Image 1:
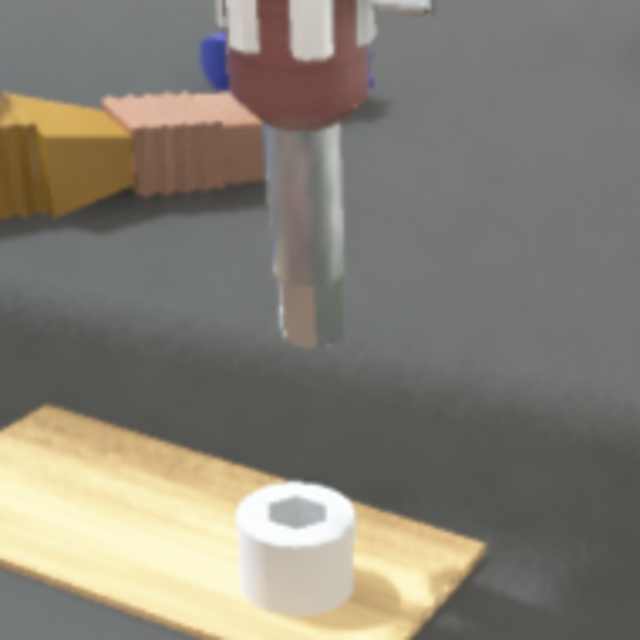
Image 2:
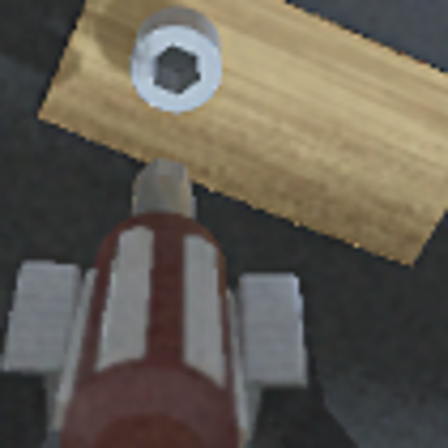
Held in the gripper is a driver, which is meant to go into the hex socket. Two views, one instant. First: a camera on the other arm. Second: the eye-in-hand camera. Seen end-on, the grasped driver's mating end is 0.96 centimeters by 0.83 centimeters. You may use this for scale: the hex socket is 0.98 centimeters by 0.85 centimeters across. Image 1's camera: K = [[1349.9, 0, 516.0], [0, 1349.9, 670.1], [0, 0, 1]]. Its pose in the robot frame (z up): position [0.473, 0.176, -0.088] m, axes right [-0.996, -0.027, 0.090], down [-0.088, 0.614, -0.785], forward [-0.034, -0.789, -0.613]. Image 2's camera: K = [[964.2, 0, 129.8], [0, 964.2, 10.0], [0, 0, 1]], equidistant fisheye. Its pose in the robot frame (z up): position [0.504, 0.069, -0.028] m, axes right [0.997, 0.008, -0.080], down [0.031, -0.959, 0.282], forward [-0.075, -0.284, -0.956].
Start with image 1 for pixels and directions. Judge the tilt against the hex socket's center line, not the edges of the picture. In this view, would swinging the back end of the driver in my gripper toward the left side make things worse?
Yes

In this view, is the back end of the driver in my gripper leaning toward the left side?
Yes

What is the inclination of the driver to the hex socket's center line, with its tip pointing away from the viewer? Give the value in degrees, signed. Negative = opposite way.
6.5

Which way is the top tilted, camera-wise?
Toward the camera.

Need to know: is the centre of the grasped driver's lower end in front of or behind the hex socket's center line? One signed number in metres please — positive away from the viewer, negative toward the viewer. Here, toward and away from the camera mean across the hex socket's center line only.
0.0113

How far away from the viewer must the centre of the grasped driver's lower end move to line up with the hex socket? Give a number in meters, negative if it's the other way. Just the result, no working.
-0.0113

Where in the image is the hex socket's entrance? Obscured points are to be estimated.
[296, 512]

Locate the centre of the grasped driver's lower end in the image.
[312, 333]

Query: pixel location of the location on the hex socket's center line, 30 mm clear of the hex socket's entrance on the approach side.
[294, 315]

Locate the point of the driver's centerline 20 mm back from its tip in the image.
[305, 198]

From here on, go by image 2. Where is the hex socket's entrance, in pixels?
[175, 70]

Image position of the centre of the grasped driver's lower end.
[164, 182]

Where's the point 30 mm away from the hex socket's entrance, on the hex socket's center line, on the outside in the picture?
[168, 137]

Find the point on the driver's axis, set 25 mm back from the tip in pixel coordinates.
[161, 243]

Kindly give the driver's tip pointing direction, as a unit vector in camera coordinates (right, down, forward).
[0.05, -0.17, 0.98]

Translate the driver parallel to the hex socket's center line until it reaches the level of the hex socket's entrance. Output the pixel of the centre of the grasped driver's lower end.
[170, 128]

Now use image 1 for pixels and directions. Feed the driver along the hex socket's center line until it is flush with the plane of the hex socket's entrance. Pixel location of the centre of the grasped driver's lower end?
[313, 472]
